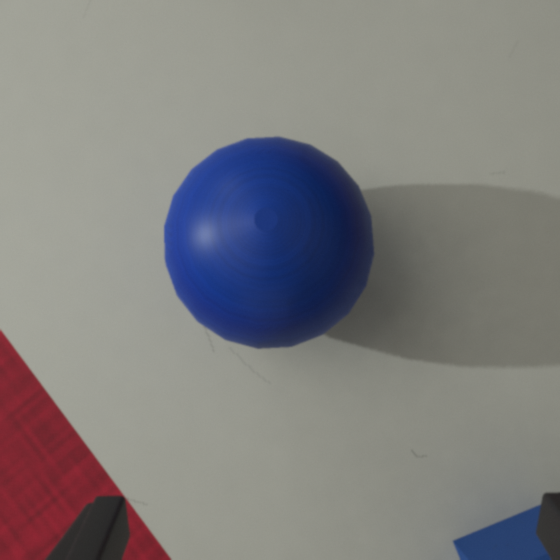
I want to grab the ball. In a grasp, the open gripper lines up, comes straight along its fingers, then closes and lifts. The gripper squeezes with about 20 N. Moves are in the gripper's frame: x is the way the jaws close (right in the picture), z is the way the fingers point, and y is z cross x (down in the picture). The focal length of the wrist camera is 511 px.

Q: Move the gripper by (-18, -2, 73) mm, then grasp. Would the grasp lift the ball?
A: No

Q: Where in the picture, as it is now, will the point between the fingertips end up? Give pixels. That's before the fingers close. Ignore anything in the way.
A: (259, 349)

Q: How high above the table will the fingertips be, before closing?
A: 35 mm
